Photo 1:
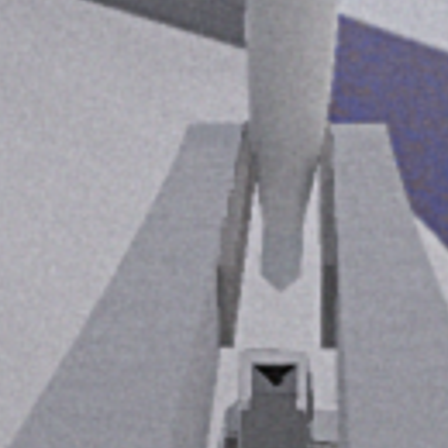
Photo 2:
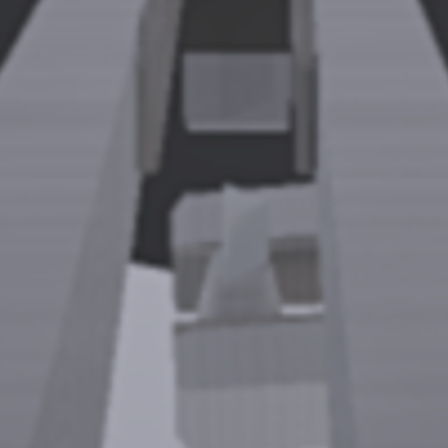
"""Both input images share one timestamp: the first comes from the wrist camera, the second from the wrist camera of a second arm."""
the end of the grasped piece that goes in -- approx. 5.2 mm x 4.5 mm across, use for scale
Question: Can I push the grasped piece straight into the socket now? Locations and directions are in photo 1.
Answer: No. Twist the grasped piece 4 degrees counterclockwise, as seen from its tail end. Then push it straight in.
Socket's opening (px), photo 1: [275, 370]
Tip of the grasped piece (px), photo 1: [280, 281]
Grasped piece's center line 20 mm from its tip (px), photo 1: [286, 130]
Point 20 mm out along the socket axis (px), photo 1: [282, 225]
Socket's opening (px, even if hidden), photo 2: [238, 100]
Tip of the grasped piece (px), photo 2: [239, 201]
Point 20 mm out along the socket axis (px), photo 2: [240, 259]
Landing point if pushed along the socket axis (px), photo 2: [238, 101]
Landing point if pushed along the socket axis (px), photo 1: [276, 370]

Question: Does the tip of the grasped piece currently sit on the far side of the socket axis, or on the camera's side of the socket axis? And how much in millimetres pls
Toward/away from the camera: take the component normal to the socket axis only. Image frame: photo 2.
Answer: 0.1 mm to the camera's side
